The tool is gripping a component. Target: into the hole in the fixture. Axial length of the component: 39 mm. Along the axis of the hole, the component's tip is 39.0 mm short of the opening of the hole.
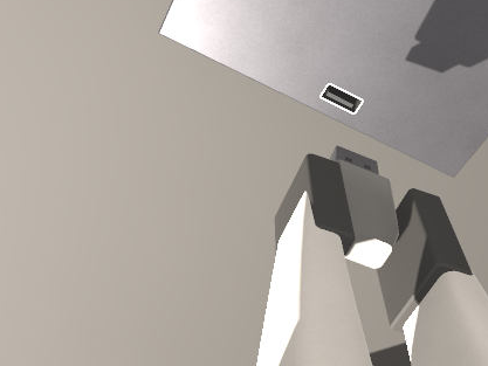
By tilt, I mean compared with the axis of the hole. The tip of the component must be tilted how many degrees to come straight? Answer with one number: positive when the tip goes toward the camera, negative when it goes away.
+3°

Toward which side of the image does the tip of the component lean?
Right

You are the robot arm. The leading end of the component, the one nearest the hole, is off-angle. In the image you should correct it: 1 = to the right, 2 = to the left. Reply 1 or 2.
2

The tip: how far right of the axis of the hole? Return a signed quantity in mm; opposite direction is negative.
-0.3

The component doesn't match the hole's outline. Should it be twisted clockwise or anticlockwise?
clockwise

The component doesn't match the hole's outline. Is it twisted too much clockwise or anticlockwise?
anticlockwise

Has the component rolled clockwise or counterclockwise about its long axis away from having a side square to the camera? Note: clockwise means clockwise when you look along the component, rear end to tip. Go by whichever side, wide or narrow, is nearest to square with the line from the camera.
clockwise
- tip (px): (353, 159)
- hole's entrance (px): (341, 98)
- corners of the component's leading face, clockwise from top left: (336, 144), (377, 161), (369, 174), (329, 158)
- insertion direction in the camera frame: [0.02, -0.56, 0.83]
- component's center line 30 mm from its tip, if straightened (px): (367, 228)
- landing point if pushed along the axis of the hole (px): (340, 97)
